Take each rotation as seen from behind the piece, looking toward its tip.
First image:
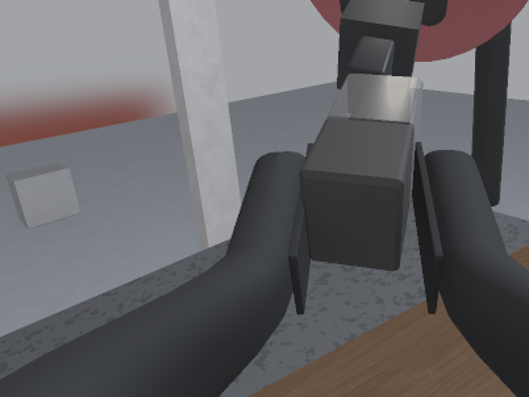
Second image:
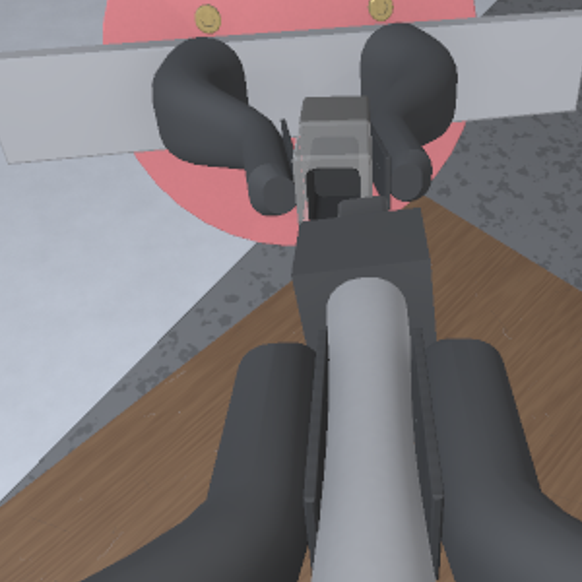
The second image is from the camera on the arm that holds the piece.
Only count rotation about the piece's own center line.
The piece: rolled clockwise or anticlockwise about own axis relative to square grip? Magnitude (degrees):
6 degrees anticlockwise
